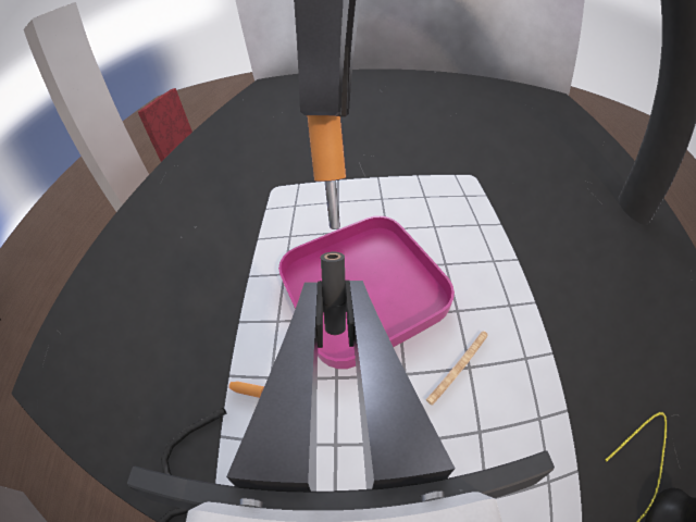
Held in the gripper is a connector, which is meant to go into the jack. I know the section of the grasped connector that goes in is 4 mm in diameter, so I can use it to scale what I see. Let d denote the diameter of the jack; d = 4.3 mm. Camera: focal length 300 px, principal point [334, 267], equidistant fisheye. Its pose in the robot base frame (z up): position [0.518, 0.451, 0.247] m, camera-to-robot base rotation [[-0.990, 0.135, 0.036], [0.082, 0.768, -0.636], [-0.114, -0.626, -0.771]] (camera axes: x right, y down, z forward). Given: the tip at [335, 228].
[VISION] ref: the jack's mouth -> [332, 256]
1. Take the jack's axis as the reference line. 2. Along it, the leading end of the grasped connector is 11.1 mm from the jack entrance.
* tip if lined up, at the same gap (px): [331, 228]
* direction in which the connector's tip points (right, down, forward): [0.10, 0.91, 0.40]
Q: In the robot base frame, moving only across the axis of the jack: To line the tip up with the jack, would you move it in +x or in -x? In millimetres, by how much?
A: 1.2 mm +x
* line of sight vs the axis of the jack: 66°
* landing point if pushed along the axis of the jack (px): [335, 256]
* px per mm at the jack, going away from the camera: 1.1
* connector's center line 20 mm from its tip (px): [329, 172]
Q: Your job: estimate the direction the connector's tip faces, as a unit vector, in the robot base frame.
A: [0.04, 0.46, -0.89]
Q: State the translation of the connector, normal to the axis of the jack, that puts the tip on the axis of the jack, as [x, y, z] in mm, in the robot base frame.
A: [1.2, -0.3, 0.0]
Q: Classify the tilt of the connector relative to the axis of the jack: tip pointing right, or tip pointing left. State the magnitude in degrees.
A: 4° right
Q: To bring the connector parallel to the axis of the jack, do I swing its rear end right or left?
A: right
